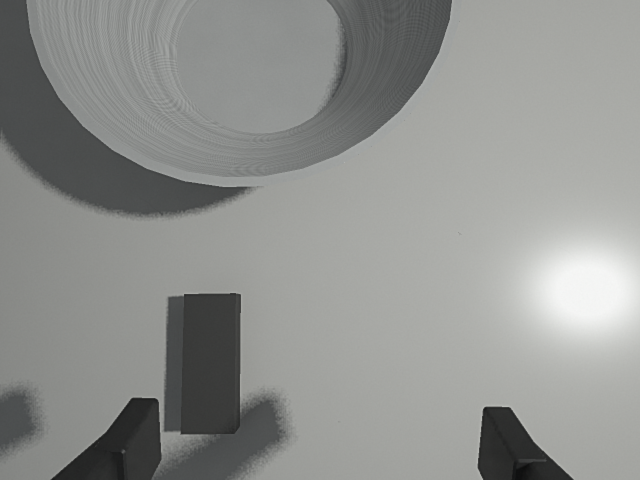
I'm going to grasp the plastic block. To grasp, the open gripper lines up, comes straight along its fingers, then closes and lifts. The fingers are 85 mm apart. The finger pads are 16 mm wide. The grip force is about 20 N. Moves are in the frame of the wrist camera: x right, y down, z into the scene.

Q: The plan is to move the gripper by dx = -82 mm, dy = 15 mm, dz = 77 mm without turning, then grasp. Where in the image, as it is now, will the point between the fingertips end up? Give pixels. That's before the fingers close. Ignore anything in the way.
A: (125, 397)

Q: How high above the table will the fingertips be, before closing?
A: 8 mm

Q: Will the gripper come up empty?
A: Yes
